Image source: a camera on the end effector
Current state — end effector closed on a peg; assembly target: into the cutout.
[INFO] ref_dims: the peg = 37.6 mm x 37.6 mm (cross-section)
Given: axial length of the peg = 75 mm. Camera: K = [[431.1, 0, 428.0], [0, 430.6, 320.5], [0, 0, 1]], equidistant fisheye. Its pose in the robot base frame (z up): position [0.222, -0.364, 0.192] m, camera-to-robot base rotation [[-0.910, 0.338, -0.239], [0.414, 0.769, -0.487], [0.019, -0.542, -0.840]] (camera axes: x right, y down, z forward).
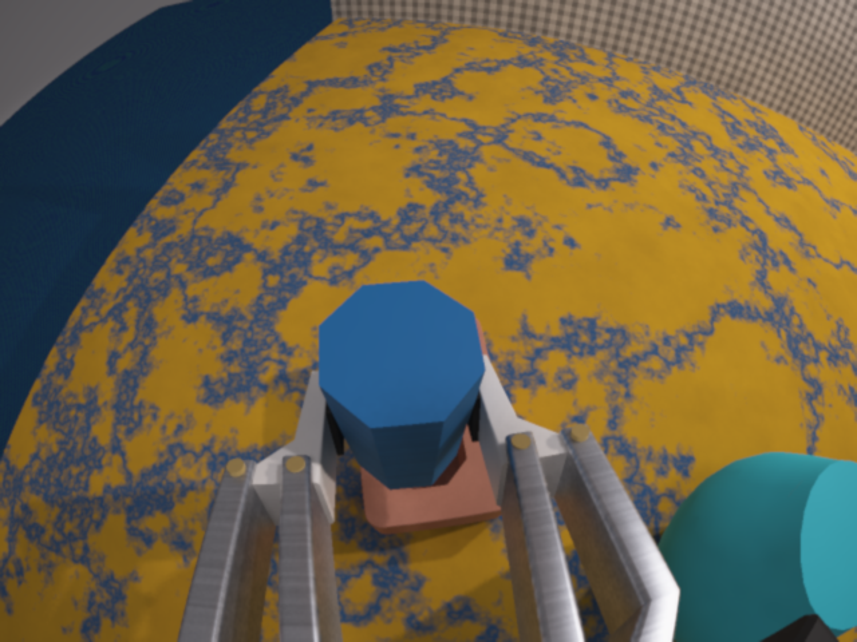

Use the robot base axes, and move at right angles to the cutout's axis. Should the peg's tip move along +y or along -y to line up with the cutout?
-y

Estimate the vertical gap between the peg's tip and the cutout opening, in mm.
39.2 mm

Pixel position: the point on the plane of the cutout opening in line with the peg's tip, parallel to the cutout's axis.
(408, 464)

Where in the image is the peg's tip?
(405, 441)

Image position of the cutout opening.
(424, 448)

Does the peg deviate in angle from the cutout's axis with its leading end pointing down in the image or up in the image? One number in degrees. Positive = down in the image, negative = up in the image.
0

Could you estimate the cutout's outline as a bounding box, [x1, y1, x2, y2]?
[383, 410, 465, 488]

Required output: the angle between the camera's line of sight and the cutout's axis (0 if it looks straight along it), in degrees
16 deg

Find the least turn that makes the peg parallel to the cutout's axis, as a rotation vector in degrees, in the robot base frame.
[1, 0, 0]

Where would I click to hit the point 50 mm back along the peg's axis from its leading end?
(402, 390)

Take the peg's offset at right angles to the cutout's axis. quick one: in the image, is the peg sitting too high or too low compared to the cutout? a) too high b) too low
b

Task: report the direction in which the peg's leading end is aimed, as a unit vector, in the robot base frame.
[0.01, -0.01, -1.00]

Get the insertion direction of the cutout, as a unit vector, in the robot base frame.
[0.00, 0.00, -1.00]

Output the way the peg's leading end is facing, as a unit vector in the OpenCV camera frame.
[-0.03, 0.54, 0.84]

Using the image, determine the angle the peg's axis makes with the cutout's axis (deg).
1 deg
